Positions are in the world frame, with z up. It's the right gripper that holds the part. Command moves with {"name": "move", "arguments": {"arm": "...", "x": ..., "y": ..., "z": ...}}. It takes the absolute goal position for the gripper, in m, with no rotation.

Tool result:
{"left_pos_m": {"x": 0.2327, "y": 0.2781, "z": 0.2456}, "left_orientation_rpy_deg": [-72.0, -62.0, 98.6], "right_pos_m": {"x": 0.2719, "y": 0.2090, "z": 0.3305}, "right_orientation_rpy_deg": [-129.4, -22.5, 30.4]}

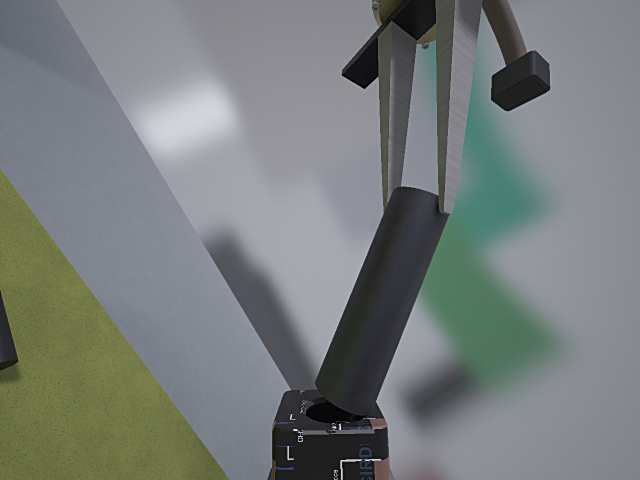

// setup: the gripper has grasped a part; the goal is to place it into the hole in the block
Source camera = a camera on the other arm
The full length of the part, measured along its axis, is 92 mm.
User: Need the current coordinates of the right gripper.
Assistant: {"x": 0.2719, "y": 0.2090, "z": 0.3305}
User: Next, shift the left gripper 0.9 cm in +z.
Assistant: {"name": "move", "arguments": {"arm": "left", "x": 0.2327, "y": 0.2781, "z": 0.2546}}
